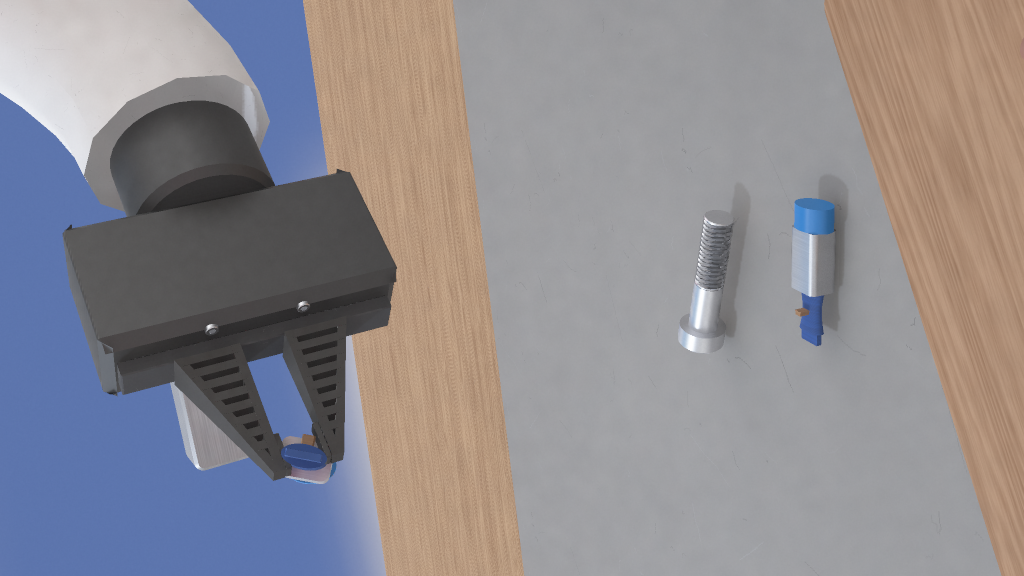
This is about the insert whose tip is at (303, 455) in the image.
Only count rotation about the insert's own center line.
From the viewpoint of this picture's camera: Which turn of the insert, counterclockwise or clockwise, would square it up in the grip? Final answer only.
Counterclockwise
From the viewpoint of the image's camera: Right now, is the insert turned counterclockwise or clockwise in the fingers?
Clockwise
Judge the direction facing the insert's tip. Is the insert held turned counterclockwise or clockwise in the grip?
Clockwise
